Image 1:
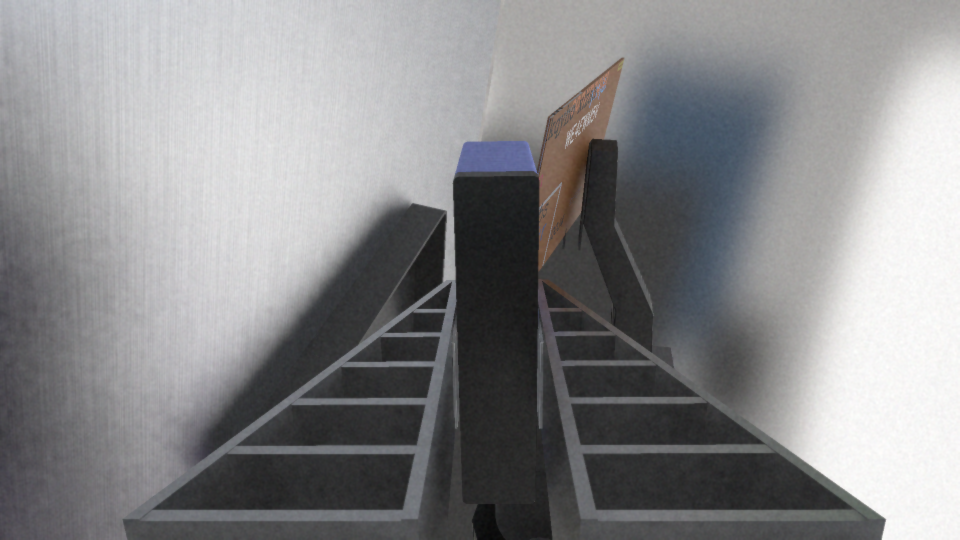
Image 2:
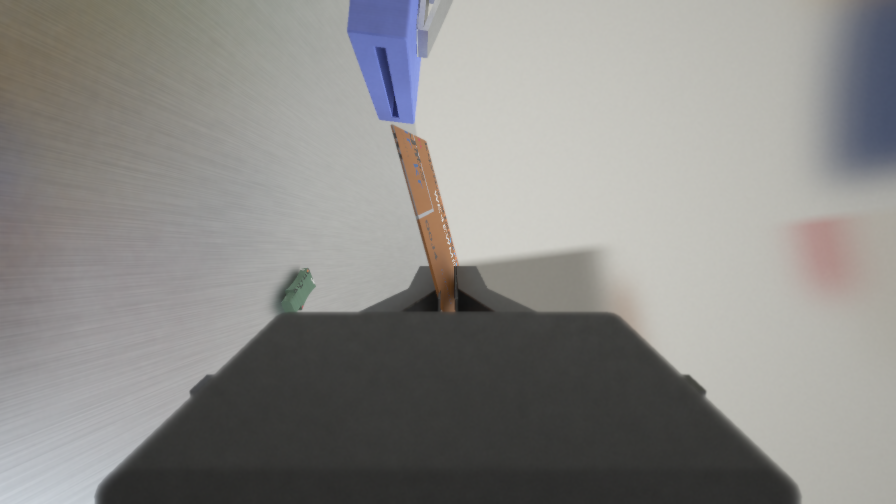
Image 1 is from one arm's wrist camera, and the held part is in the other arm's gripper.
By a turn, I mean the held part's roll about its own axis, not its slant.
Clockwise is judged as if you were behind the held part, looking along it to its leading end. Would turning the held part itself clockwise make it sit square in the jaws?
Yes
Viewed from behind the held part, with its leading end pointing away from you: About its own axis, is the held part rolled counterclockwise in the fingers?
Yes
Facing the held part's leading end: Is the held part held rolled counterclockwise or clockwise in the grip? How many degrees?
Clockwise, 8°
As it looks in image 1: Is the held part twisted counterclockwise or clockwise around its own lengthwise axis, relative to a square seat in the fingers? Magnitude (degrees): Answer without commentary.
Clockwise, 8°
